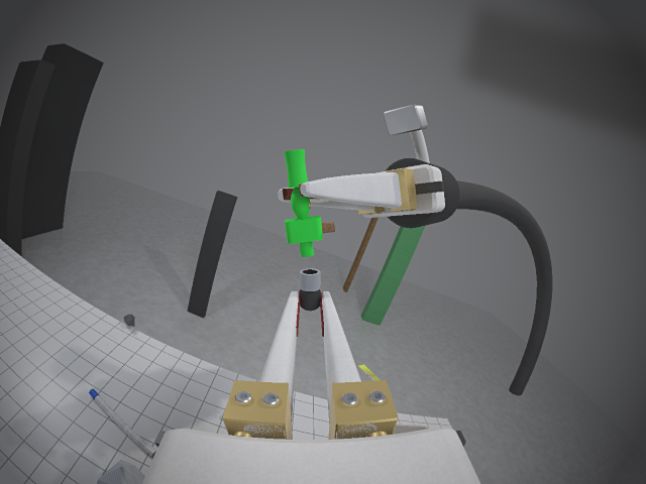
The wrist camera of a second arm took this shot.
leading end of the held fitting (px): [307, 255]
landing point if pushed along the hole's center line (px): [307, 273]
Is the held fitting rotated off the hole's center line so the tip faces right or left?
right
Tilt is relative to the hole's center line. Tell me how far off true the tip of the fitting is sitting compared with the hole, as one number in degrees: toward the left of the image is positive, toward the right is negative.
-7°
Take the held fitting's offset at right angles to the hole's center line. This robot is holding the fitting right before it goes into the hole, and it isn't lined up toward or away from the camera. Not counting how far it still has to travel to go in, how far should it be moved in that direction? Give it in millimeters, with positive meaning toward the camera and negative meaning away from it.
-3.2 mm
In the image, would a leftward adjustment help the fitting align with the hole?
No
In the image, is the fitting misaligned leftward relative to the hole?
Yes
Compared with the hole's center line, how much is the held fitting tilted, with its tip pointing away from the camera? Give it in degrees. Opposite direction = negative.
+1
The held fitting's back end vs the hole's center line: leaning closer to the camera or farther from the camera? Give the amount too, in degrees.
1° closer
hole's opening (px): [310, 271]
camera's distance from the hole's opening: 16.5 cm
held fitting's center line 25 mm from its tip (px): [301, 212]
